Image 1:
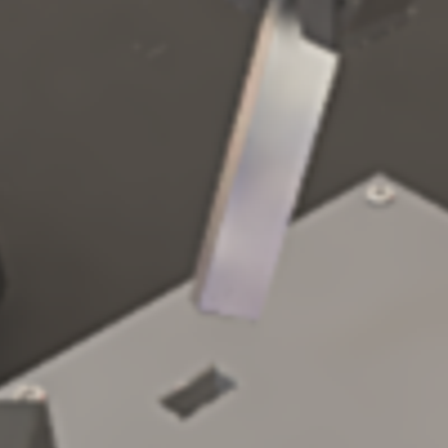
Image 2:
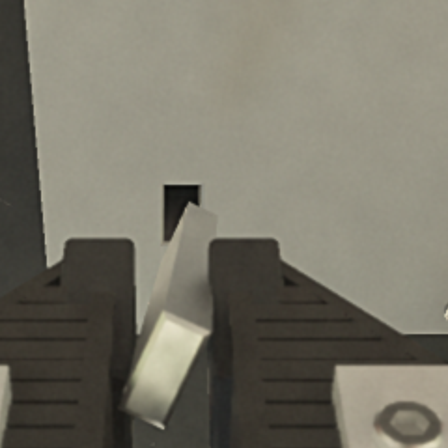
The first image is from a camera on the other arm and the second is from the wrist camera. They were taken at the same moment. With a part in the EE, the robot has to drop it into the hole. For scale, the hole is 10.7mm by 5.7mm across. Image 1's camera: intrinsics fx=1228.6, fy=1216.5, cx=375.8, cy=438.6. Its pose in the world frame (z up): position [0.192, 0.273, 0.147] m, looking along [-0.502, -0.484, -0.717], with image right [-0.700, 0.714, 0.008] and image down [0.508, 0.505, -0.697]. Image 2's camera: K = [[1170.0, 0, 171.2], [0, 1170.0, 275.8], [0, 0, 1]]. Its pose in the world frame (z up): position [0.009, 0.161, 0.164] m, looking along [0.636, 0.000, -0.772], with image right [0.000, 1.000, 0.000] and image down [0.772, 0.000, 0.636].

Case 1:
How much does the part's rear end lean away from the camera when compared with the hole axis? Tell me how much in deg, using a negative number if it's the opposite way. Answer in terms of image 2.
-28

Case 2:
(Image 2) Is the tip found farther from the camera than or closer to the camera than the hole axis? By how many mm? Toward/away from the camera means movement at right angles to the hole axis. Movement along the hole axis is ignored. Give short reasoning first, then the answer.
Image 2: tip at (189, 238), hole at (182, 215)
Image 1: tip at (223, 312), hole at (198, 391)
Let g be the gap along the axis, d the offset away from image 2's camera, and s the offset to the right in image 2
s ≈ 1.0 mm
In image 2 it looks 3.2 mm out along the axis: 0.6 g + 0.8 d = 3.2
In image 1 it looks 10.9 mm out along the axis: 0.73 g - 0.4 d - 0.55 s = 10.9
Solving: g = 12.7 mm, d = -5.5 mm
=> Closer, 5.5 mm

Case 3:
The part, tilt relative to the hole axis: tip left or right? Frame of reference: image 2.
Right

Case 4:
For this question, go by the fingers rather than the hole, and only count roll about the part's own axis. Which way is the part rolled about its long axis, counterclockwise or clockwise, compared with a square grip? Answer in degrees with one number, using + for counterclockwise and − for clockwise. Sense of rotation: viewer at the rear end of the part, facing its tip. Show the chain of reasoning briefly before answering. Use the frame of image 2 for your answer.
Across its tip, its midline runs from (178, 233) to (200, 242)
Square in the fingers, that would run from (177, 237) to (201, 238)
So it's rolled about 24° clockwise
=> -24

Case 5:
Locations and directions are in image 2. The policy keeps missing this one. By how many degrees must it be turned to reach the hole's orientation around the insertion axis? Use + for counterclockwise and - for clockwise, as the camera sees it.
24°

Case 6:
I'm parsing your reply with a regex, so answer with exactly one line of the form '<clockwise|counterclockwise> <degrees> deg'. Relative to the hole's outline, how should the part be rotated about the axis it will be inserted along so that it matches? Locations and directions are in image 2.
counterclockwise 24 deg
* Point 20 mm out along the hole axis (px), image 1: (184, 286)
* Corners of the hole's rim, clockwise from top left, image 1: (158, 399), (213, 365), (238, 383), (182, 418)
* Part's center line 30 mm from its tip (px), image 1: (280, 110)
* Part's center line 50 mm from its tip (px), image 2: (173, 320)
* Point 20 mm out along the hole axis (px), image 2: (183, 300)
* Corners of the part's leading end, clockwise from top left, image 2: (190, 206), (212, 216), (187, 269), (166, 259)
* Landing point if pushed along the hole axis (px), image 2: (188, 186)
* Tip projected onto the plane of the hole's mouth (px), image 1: (230, 376)
